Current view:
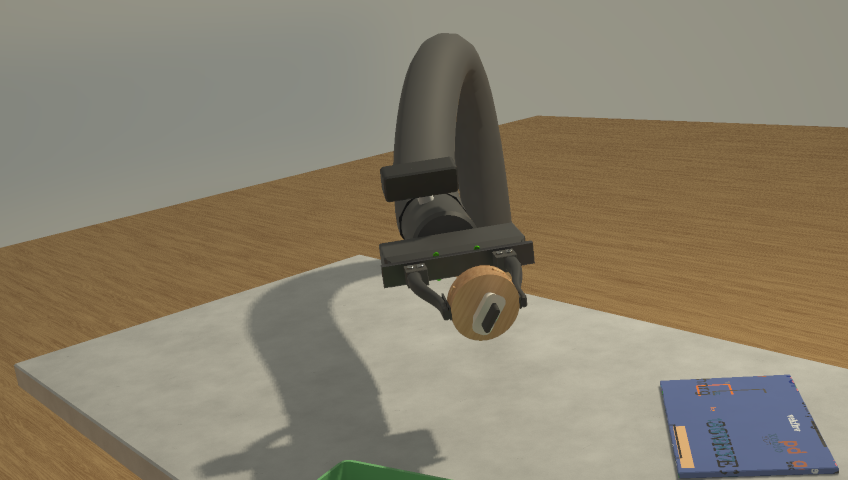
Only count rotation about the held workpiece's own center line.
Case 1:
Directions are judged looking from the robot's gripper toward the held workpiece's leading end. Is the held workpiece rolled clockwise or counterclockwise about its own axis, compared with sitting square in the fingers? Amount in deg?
32° counterclockwise

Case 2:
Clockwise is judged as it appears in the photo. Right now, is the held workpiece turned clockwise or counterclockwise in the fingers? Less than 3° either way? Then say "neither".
Clockwise

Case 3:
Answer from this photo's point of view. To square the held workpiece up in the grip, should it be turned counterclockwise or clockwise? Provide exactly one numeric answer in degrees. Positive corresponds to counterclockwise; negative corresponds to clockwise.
32

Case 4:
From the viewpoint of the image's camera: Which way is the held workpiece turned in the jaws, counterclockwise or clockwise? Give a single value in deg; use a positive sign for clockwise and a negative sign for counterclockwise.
32
